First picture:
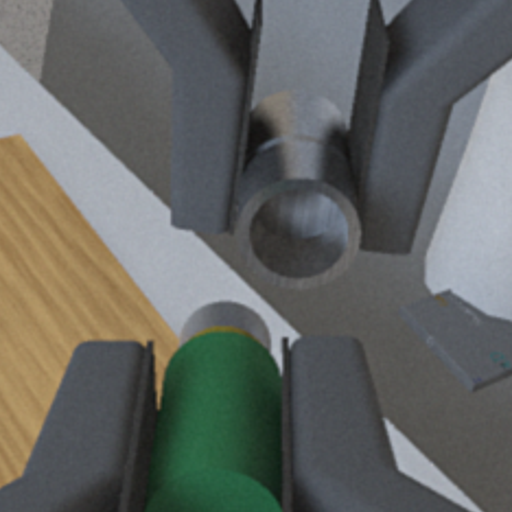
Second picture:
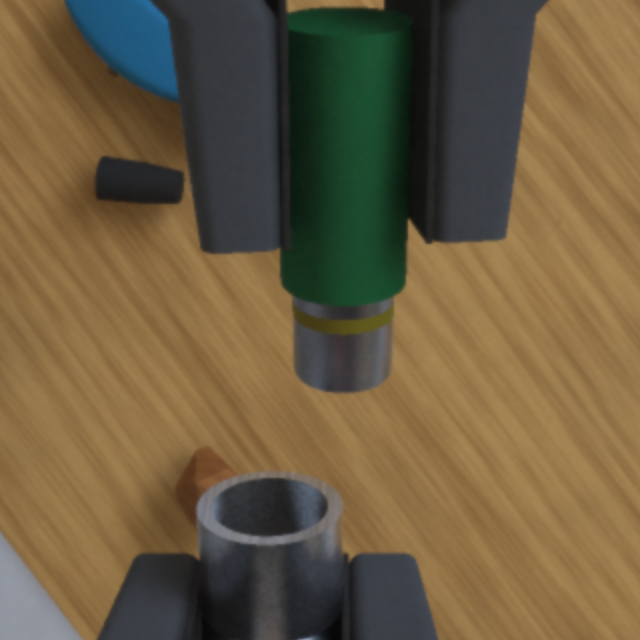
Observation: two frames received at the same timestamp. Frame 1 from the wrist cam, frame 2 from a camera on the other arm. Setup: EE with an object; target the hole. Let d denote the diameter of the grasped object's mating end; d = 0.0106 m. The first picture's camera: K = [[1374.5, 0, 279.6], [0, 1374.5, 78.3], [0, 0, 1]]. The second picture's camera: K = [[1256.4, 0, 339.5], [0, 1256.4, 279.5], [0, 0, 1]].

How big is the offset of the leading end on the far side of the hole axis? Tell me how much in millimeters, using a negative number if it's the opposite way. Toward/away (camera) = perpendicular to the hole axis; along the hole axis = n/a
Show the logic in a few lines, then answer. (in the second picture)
The second picture: leading end at [342, 370], hole at [270, 506]
The first picture: leading end at [225, 340], hole at [298, 234]
Let g be the gap along the axis, d the offset away from the second picture's camera, and s the offset to the right in the second picture
s ≈ 7.8 mm
In the second picture it looks 14.1 mm out along the axis: 0.87 g + 0.5 d - 0.02 s = 14.1
In the first picture it looks 11.9 mm out along the axis: 0.45 g + 0.88 d - 0.13 s = 11.9
Solving: g = 11.3 mm, d = 8.9 mm
Answer: 8.9
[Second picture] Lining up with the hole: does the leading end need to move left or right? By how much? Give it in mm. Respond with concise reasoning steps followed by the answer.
Leading end at [342, 370], hole at [270, 506]
Gap along the axis ≈ 11.3 mm
Pushed straight in, it lands at [342, 464]
Its miss has a component of 72.9 px right
Scale that way ≈ 9.37 px/mm
Offset = 72.9 / 9.37 = 7.8 mm
Answer: 7.8 mm left
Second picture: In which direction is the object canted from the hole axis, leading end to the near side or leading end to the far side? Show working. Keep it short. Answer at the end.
If it were straight, the object would be seen about 66° from end-on
It's seen about 62° from end-on
Its back end leans 66 - 62 = 4° to the near side, so its leading end points to the far side
Answer: far side
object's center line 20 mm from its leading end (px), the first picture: [219, 430]
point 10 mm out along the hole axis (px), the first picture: [300, 274]
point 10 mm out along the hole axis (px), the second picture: [268, 418]
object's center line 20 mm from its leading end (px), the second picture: [343, 194]
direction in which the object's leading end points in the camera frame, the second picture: [-0.01, 0.92, 0.40]
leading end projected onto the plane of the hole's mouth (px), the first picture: [228, 292]
